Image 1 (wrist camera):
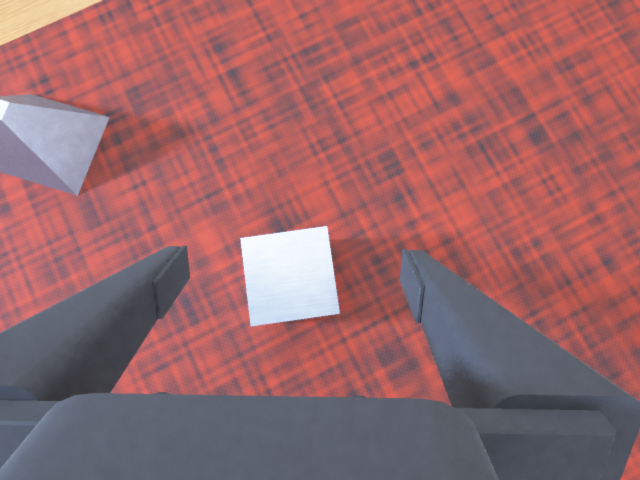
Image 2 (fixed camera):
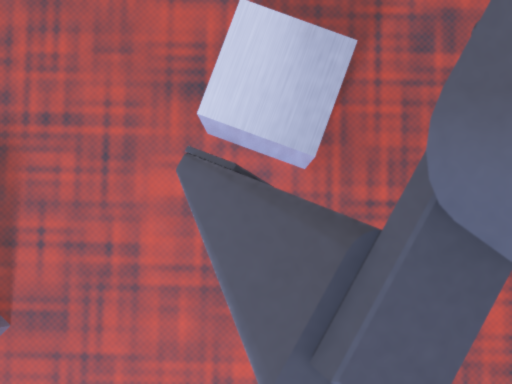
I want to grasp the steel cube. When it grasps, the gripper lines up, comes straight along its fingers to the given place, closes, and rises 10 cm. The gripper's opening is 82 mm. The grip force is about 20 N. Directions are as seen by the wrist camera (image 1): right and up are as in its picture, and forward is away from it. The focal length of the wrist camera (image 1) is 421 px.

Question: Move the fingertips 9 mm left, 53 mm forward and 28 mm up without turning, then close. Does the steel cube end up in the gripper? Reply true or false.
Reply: false

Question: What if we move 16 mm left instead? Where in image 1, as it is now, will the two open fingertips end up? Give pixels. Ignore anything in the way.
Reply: [148, 261] and [360, 264]

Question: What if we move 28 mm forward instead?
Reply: [208, 258] and [389, 261]
